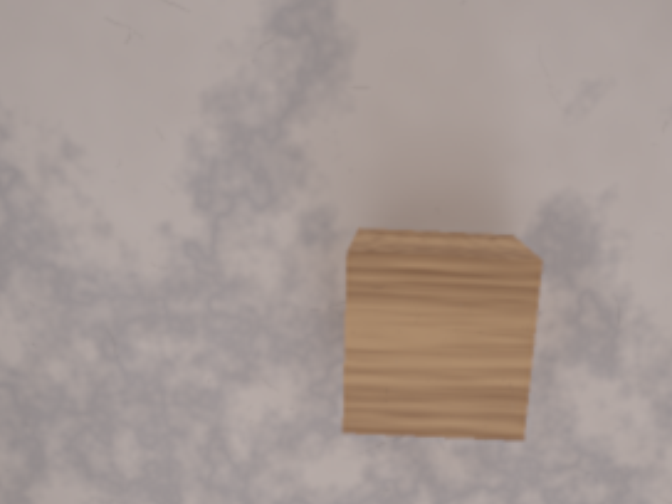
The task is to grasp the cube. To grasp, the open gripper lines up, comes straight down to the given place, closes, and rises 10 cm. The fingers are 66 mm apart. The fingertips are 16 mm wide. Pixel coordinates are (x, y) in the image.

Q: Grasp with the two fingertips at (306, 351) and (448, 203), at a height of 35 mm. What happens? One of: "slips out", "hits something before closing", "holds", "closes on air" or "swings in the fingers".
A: slips out
